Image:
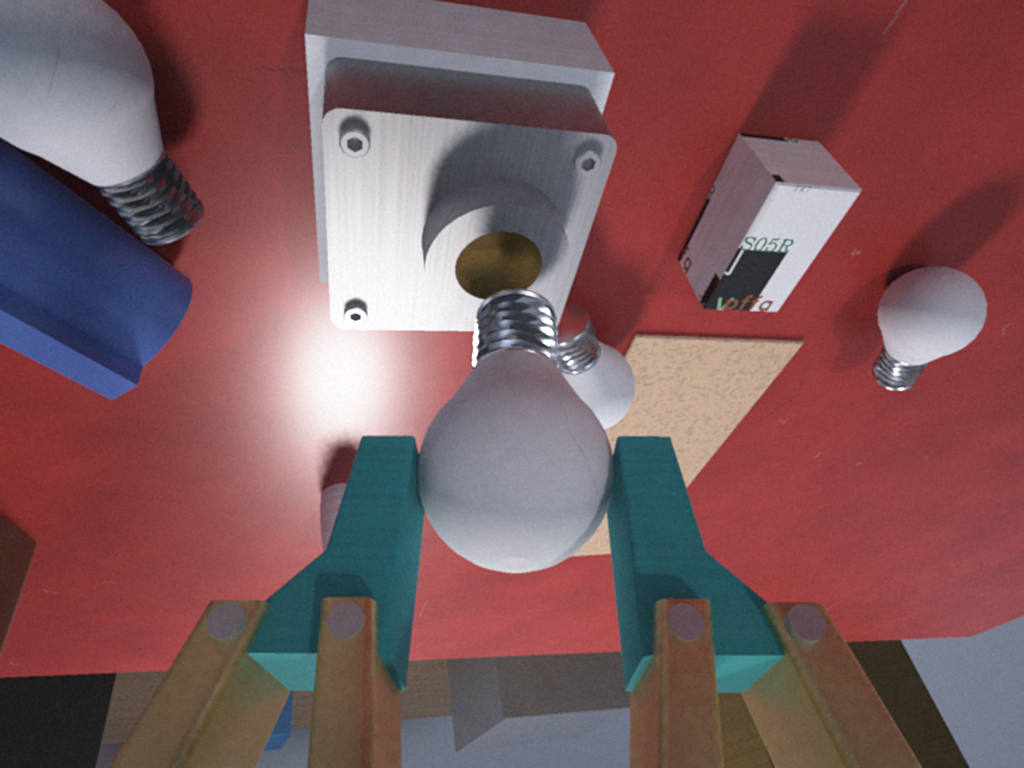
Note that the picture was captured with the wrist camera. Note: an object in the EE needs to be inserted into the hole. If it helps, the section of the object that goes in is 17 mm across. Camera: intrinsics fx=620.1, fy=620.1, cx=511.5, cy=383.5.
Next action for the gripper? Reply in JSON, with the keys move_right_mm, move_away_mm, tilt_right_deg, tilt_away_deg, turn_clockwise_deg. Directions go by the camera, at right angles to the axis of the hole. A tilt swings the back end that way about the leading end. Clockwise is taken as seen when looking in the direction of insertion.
{"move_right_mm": -1.2, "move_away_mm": -7.8, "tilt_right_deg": 9, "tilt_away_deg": 2, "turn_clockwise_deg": 0}
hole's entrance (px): [498, 267]
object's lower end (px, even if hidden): [516, 316]
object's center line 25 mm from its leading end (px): [515, 413]
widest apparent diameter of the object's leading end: 74 px
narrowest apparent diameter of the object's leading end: 53 px
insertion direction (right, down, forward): [-0.16, -0.77, 0.62]
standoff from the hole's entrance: 7.1 mm
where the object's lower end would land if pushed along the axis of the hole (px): [510, 293]
